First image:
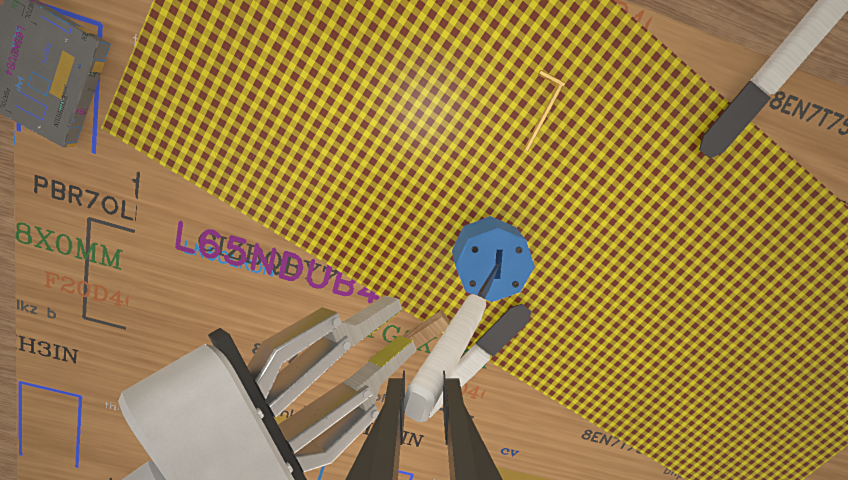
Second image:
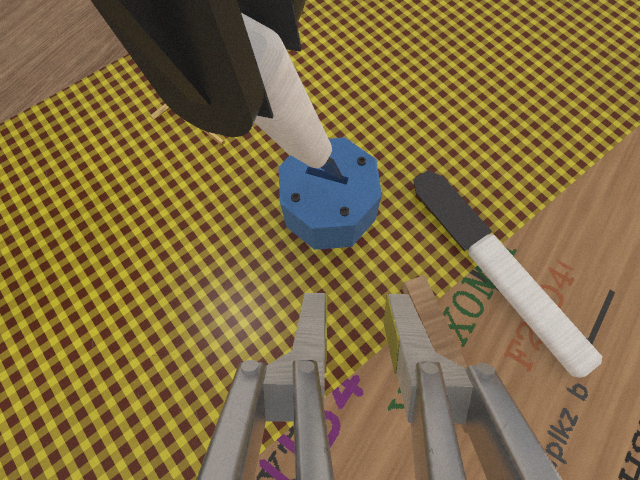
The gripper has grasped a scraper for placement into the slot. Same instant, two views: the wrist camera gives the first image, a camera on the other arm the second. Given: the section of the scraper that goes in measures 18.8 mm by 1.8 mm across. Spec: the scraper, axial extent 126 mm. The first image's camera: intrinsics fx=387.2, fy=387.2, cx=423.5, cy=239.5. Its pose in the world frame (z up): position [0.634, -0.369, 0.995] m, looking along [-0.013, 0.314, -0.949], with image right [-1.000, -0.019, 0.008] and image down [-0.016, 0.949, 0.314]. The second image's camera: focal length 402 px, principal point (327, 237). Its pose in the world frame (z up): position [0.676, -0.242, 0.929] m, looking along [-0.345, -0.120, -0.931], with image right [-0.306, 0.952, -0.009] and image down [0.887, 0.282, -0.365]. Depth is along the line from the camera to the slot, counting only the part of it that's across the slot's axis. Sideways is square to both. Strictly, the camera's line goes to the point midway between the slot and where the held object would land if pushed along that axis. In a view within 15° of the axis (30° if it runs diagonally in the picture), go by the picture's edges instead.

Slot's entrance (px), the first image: (498, 264)
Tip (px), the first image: (495, 272)
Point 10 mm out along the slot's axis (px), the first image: (501, 270)
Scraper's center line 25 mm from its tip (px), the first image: (485, 288)
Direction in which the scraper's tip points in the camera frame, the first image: [0.38, -0.30, 0.87]
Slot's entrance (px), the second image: (327, 175)
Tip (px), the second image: (325, 169)
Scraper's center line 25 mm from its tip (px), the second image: (317, 160)
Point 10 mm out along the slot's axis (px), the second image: (326, 164)
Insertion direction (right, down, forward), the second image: [0.01, 0.36, 0.93]
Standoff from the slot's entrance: 0.0122 m
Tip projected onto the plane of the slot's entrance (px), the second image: (325, 182)
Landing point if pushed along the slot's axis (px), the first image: (492, 265)

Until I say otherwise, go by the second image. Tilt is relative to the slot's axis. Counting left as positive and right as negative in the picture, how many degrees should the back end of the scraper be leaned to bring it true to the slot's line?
-6°

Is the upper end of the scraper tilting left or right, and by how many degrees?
Left, 6 degrees

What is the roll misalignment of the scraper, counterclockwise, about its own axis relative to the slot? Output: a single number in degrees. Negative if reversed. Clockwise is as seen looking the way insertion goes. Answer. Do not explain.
-14

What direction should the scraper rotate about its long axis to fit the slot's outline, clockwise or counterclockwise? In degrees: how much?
14 degrees counterclockwise

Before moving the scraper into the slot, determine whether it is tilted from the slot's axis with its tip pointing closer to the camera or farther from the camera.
Farther

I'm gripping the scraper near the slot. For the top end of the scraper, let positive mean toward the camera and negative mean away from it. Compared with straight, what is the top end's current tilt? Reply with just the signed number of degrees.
22

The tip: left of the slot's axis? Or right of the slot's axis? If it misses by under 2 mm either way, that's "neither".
neither

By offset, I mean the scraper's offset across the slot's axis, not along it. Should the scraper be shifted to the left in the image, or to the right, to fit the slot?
It should be shifted to the right.

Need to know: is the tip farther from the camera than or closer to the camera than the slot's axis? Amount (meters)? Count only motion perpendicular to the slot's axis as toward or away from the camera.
0.0041 m closer

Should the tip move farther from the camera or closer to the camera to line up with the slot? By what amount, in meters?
0.0041 m farther

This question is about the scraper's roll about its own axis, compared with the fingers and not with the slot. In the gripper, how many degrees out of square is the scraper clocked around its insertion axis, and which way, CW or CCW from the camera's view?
15° CW

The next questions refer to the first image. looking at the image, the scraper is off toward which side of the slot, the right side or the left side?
the left side

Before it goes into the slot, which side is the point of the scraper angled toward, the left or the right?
It's angled toward the right.

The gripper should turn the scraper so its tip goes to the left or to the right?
So the tip goes to the left.
